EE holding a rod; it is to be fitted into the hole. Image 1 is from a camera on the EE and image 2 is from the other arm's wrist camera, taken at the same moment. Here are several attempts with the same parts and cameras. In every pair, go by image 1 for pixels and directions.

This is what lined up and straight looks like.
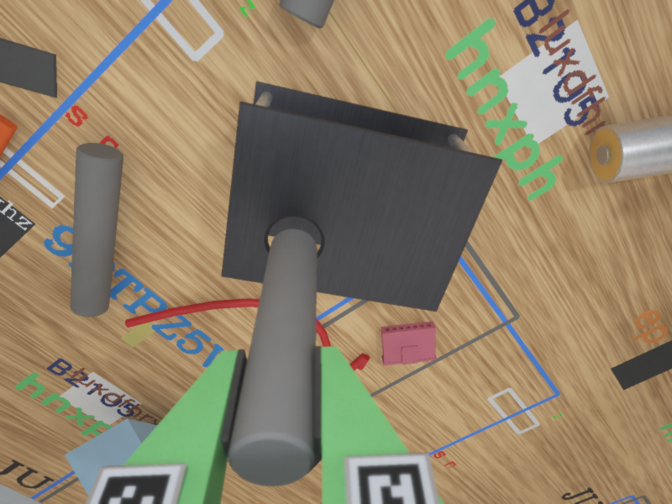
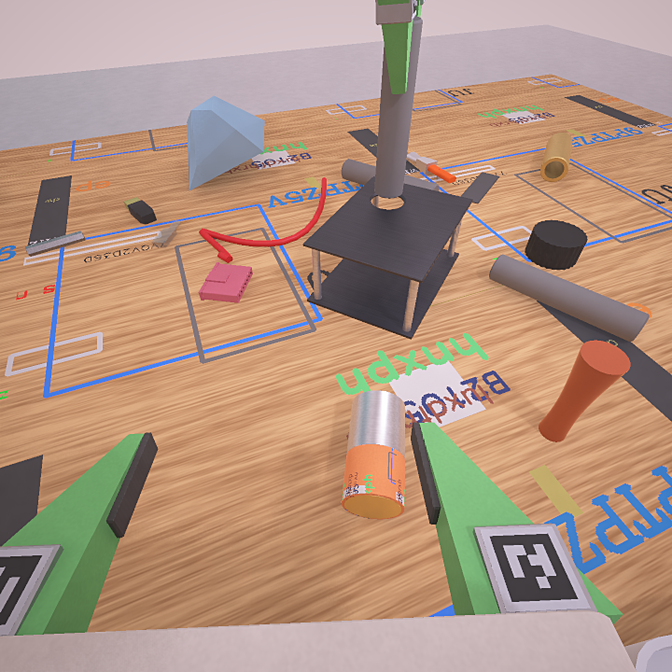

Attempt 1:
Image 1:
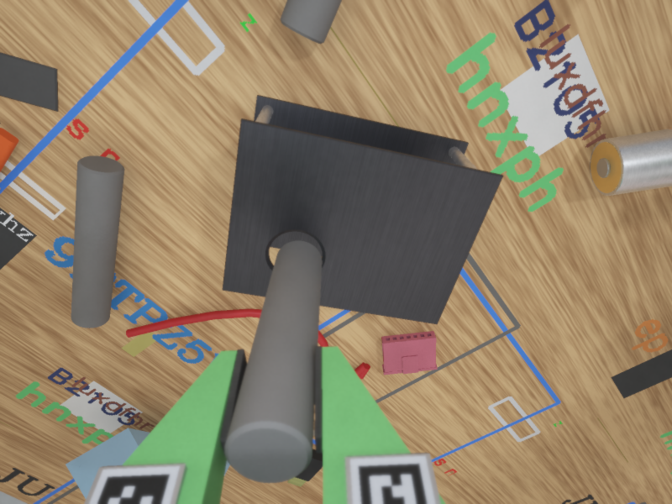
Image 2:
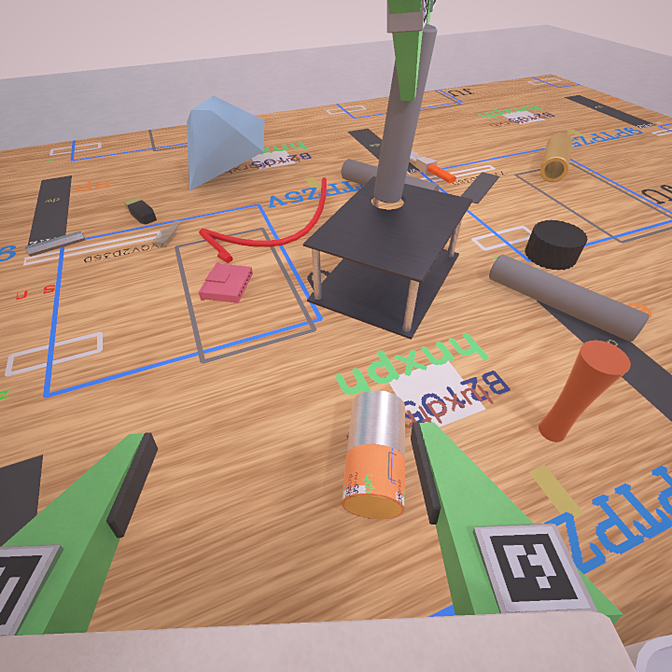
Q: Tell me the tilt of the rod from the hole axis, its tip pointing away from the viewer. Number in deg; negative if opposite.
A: 4.8
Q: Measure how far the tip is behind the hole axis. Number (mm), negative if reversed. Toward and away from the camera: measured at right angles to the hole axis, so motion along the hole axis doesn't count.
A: 0.1
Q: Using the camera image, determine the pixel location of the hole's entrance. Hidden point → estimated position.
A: (295, 256)
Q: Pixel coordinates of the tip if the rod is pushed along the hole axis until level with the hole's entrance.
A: (299, 256)
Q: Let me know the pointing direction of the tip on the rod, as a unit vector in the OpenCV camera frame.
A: [0.00, -0.43, 0.90]
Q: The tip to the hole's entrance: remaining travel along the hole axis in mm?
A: 3.1 mm
